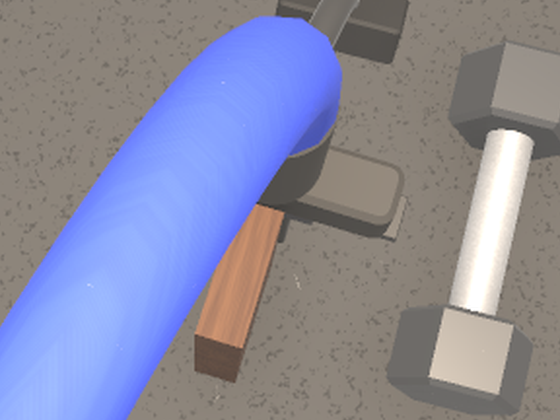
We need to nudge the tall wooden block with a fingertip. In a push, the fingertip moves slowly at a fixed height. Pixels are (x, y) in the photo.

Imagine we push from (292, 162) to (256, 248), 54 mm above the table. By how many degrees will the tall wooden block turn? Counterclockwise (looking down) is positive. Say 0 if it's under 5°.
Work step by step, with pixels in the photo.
In the photo, it goes mostly down.
The center of mass is at (236, 296).
The push's line passes through the center of mass.
Pushing down, through the center of mass, slides it with almost no turn.
Answer: 0
